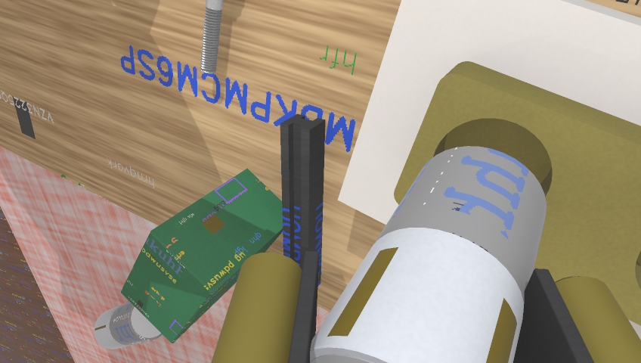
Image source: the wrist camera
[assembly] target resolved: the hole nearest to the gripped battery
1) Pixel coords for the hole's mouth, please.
[488, 172]

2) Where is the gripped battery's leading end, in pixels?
[477, 200]

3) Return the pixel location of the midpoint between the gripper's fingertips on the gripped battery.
[415, 299]

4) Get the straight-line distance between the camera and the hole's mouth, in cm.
10.8 cm

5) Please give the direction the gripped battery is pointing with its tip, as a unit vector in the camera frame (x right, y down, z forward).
[0.48, -0.54, 0.69]

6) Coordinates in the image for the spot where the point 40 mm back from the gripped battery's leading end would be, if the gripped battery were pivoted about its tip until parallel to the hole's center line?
[424, 332]

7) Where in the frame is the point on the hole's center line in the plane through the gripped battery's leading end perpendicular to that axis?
[477, 200]

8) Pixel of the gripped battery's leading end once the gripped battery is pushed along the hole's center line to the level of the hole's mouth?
[487, 173]

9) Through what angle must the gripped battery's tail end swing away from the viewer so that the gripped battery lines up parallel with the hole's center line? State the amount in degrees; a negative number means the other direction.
-9

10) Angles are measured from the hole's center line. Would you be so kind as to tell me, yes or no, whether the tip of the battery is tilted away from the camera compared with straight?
No

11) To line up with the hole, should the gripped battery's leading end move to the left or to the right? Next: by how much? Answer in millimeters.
0 mm
